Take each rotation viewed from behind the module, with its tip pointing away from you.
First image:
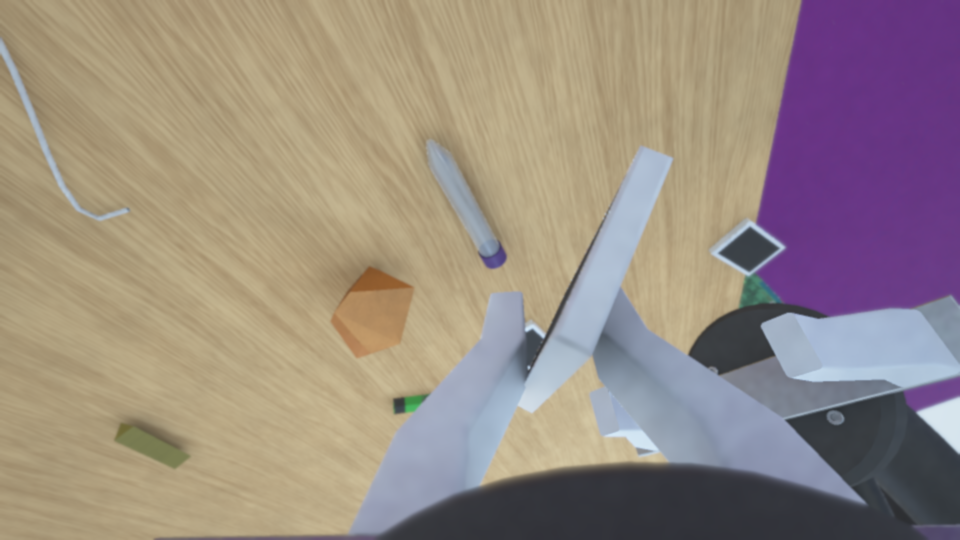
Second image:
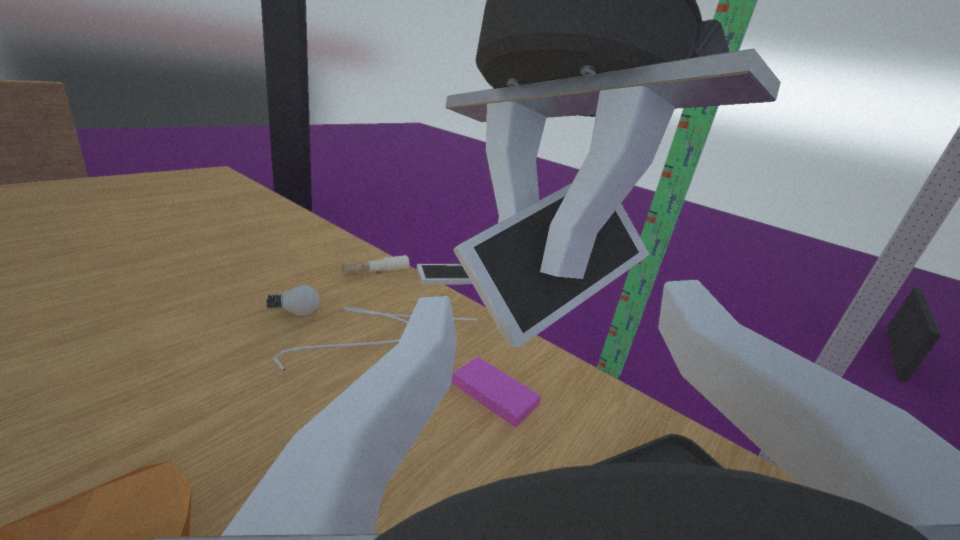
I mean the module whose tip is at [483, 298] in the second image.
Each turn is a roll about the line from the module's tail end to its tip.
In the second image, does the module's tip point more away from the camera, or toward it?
Toward

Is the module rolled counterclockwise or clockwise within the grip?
Clockwise
